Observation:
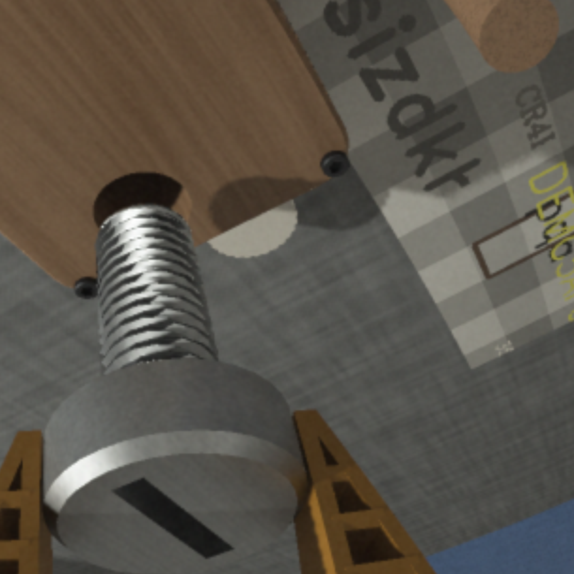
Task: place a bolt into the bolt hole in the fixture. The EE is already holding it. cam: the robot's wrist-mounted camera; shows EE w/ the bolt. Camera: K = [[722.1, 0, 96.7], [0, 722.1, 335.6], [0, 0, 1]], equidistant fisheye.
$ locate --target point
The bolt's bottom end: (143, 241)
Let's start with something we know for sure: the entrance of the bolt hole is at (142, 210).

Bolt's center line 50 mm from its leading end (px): (169, 446)

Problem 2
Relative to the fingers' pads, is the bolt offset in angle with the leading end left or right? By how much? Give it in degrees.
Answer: 0°
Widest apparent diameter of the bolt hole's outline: 98 px
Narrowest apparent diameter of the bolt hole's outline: 73 px

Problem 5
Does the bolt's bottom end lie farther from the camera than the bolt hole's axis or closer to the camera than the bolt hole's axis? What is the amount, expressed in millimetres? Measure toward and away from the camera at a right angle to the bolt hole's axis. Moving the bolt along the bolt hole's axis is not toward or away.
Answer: Closer, 2.0 mm

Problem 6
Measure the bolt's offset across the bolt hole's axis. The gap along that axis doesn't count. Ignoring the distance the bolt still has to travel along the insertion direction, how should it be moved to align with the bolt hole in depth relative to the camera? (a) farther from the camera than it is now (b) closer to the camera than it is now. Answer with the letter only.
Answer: a
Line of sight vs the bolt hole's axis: 42°

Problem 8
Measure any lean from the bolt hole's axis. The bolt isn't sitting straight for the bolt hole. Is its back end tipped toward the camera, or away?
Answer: Toward
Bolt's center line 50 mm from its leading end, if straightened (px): (169, 465)
